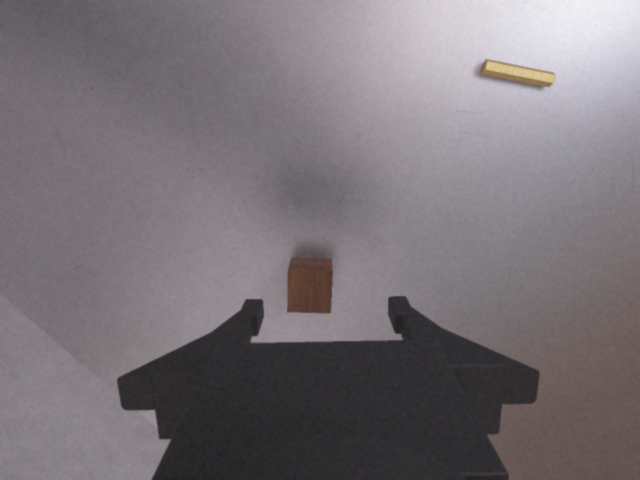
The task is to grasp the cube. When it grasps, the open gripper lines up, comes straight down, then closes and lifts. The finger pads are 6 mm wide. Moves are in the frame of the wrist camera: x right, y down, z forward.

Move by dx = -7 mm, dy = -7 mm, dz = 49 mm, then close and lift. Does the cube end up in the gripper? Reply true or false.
false

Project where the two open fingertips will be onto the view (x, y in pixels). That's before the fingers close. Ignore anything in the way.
(262, 279) and (358, 277)

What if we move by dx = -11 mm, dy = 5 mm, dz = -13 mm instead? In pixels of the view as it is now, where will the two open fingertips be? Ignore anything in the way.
(231, 326) and (365, 324)

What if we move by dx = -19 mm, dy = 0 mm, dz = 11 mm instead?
(224, 304) and (340, 301)

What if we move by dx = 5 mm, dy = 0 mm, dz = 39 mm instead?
(284, 295) and (385, 293)

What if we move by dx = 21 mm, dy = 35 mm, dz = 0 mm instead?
(315, 392) and (439, 390)

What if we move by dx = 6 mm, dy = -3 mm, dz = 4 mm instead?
(279, 298) and (400, 296)

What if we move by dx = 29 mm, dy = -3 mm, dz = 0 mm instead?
(334, 300) and (458, 298)
